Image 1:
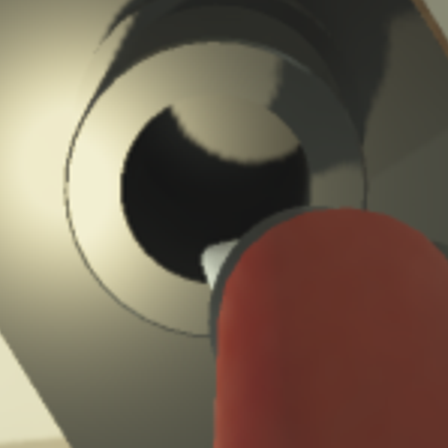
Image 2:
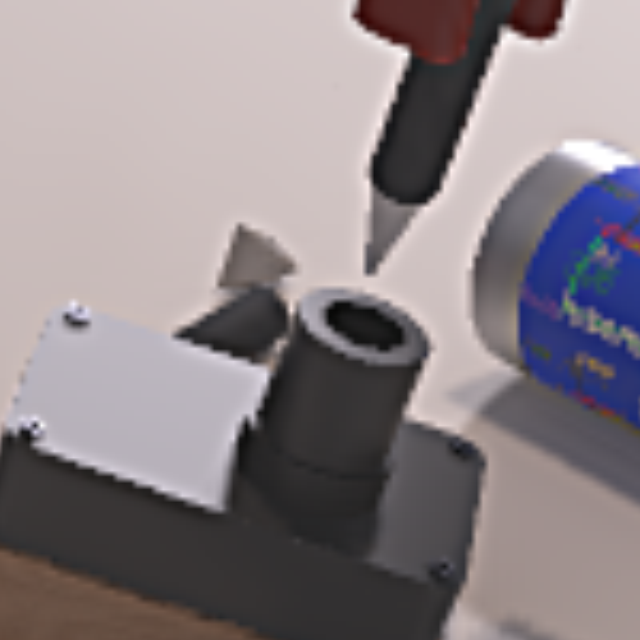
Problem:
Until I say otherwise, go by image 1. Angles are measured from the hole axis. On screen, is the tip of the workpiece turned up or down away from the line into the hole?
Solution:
down

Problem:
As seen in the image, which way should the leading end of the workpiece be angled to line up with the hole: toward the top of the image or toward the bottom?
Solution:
top

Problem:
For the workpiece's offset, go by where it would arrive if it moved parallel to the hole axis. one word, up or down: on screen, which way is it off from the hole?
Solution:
down

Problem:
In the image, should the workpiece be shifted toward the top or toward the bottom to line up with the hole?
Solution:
Toward the top

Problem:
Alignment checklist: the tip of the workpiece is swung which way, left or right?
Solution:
left
